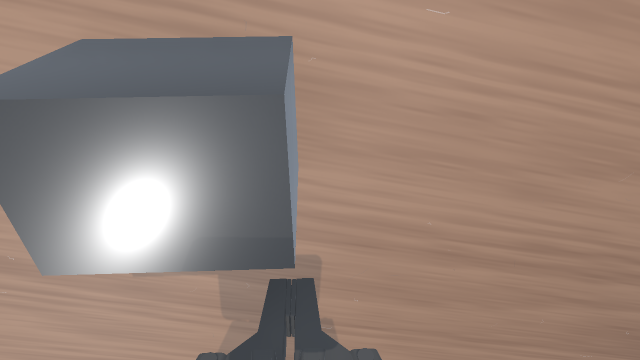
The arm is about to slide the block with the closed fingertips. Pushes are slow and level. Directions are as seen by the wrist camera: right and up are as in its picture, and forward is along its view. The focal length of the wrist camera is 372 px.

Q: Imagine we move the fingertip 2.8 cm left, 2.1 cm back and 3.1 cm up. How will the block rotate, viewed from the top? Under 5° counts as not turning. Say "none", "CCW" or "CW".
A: none

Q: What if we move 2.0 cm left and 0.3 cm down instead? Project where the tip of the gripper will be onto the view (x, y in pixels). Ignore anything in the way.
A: [236, 297]

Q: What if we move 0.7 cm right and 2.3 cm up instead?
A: [312, 225]

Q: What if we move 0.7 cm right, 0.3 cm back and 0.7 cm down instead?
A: [312, 311]
